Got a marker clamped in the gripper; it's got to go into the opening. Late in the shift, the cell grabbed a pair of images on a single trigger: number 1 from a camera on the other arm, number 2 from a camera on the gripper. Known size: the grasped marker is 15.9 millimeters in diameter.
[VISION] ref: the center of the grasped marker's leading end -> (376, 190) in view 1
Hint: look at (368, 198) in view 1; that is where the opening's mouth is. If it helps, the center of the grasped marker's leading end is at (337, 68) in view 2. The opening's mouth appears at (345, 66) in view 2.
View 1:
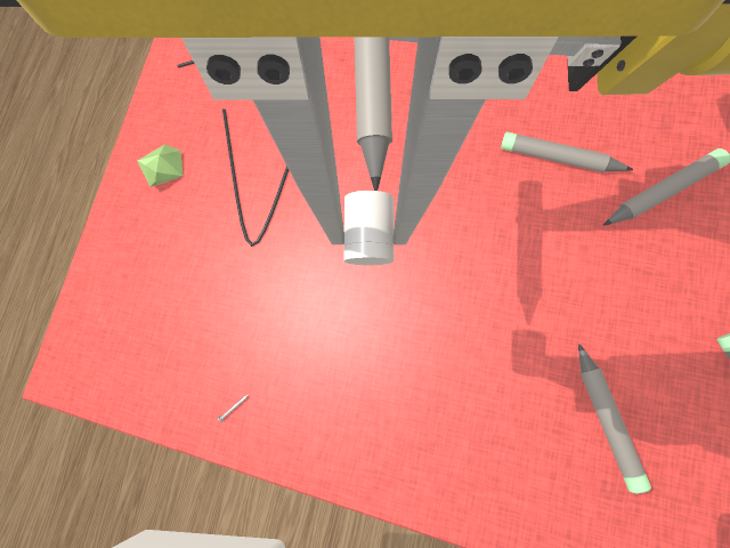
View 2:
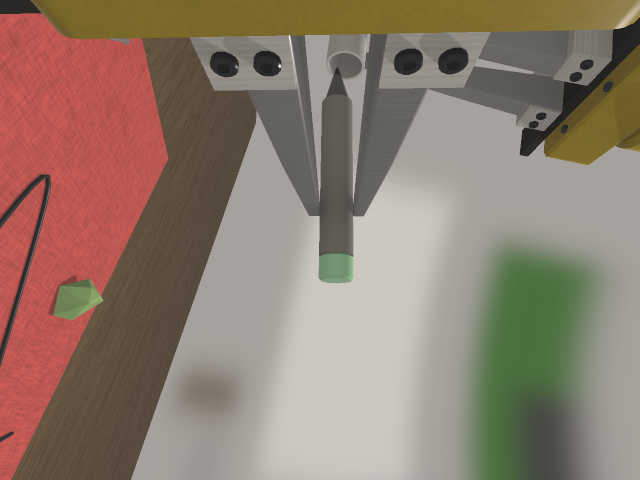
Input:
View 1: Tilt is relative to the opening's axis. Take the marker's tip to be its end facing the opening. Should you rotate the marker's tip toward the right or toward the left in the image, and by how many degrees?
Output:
Toward the left, 2°
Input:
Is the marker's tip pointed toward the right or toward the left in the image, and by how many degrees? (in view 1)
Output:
Toward the right, 2°
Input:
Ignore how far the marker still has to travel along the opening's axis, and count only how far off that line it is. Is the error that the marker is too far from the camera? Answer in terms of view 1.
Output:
Yes
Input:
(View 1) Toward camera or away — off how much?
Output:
4.0 mm away from the camera.
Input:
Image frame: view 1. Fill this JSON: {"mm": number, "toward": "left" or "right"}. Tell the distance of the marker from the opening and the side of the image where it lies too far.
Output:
{"mm": 3.2, "toward": "right"}
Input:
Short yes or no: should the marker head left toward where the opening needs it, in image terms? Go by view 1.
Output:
Yes
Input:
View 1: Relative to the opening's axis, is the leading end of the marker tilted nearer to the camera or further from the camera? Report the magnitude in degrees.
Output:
Further, 5 deg
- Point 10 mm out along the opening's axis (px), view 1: (368, 176)
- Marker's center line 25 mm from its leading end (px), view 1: (374, 134)
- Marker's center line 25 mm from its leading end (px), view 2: (337, 109)
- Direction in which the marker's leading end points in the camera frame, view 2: [0.02, -0.96, 0.28]
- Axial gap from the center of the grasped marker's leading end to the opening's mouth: 5.0 mm
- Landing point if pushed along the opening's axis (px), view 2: (338, 61)
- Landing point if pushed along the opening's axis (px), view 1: (376, 201)
